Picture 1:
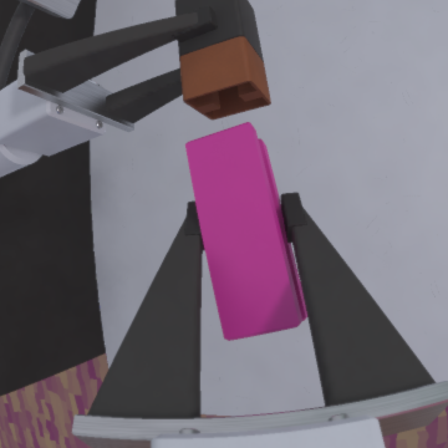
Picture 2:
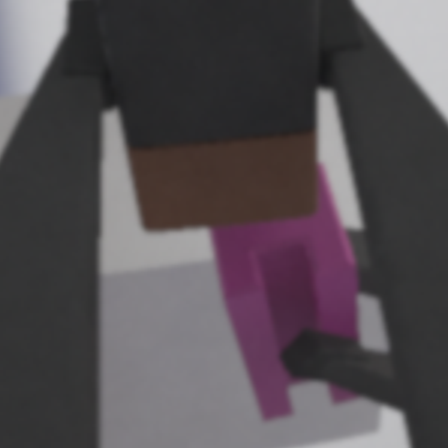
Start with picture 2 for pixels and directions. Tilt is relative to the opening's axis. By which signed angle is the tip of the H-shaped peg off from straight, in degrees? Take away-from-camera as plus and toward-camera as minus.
-6°
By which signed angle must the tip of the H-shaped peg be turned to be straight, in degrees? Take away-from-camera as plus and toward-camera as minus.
+6°
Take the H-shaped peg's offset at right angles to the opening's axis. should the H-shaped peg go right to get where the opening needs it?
no
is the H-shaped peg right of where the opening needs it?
yes
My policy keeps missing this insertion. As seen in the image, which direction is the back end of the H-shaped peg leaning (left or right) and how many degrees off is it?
Right, 5 degrees
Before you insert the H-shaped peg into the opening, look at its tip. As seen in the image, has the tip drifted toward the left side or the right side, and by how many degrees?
The left side, 5 degrees
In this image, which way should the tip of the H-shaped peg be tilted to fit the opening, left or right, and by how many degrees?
Right, 5 degrees
